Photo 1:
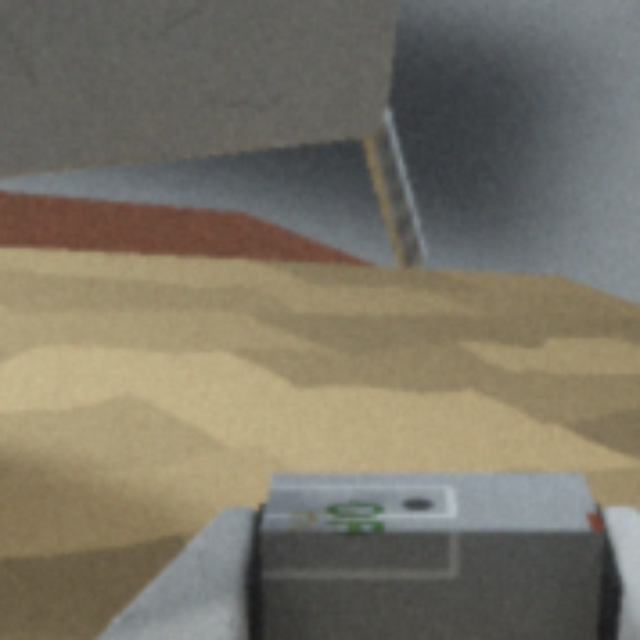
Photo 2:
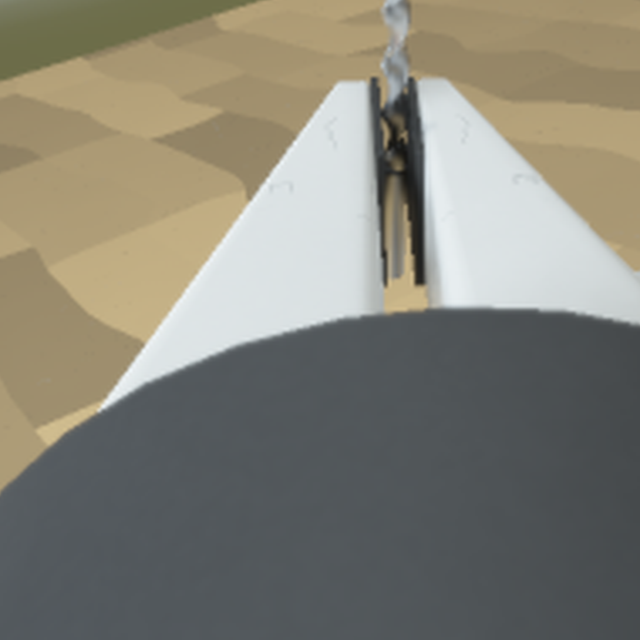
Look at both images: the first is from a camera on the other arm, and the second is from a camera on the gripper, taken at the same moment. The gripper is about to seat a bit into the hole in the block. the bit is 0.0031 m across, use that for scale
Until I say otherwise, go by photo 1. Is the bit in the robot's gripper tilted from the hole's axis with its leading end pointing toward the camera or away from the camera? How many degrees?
away, 16°
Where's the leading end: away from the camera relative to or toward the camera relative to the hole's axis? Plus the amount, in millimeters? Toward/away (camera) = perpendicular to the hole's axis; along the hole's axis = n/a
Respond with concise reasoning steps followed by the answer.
Photo 1: leading end at [412, 262], hole at [418, 504]
Photo 2: leading end at [392, 270], hole at [445, 400]
Let g be the gap along the axis, d the offset away from photo 1's camera, and s the offset to the right in photo 1
s ≈ -0.9 mm
In photo 1 it looks 23.6 mm out along the axis: 0.93 g + 0.37 d = 23.6
In photo 2 it looks -2.6 mm across the axis (right is positive): -0.93 d + 0.38 s = -2.6
Solving: g = 24.4 mm, d = 2.4 mm
Answer: away, 2.4 mm
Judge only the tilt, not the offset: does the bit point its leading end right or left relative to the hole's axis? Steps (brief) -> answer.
Leading end at [412, 262]
10 mm back along its center line: [386, 167]
If it were straight, that would be at [413, 155]
The difference has a component of 26.3 px left
At about 10.68 px/mm, that's 26.3 / 10.68 = 2.5 mm
Its back end leans asin(2.5 / 10) = 14° that way, so its leading end points right
Answer: right
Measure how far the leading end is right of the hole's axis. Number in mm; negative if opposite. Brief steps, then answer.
Leading end at [412, 262], hole at [418, 504]
Gap along the axis ≈ 24.4 mm
Pushed straight in, it lands at [410, 495]
Its miss has a component of 8.2 px left
Scale that way ≈ 9.59 px/mm
Offset = 8.2 / 9.59 = 0.9 mm
Answer: -0.9
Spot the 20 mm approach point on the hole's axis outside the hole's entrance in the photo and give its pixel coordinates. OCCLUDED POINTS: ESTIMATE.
[420, 313]
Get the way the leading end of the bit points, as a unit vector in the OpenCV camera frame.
[0.25, 0.73, 0.64]
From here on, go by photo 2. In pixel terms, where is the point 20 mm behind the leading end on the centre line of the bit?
[393, 176]
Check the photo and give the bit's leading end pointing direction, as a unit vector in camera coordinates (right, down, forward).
[-0.01, 0.61, 0.79]
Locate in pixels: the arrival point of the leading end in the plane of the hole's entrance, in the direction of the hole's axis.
[427, 404]
